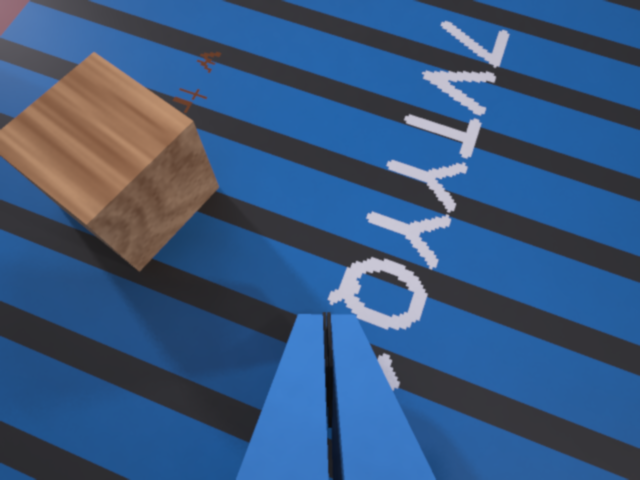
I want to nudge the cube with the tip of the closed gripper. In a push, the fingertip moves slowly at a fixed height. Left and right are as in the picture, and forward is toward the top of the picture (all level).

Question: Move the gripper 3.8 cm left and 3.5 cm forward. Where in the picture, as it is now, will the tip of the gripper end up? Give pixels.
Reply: [159, 181]

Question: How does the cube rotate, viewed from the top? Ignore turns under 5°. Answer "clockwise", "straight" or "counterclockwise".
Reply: counterclockwise

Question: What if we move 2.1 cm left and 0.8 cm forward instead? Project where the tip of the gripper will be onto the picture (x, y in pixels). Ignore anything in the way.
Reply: [223, 299]
